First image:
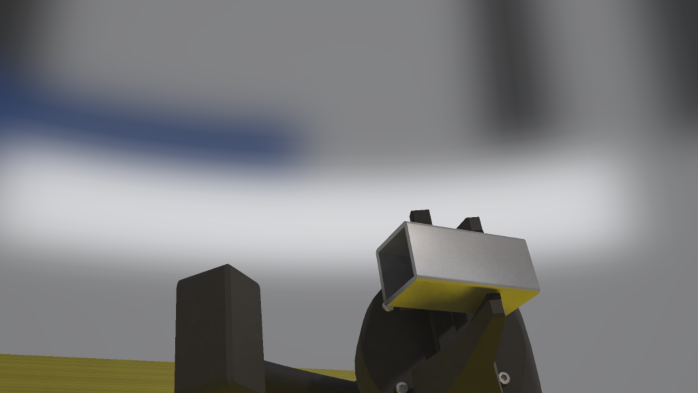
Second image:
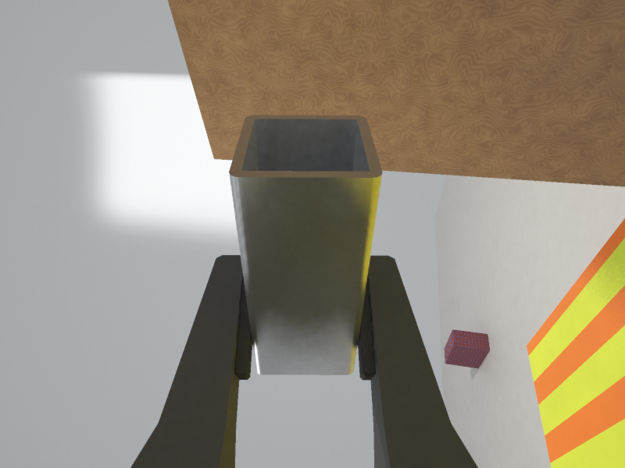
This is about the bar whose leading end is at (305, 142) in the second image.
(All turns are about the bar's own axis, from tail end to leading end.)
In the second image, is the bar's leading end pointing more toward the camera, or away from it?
toward

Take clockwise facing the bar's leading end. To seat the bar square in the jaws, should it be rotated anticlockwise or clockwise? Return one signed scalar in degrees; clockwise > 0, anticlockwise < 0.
0

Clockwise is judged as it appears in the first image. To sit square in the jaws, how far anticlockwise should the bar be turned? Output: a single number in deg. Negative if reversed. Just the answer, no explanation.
0
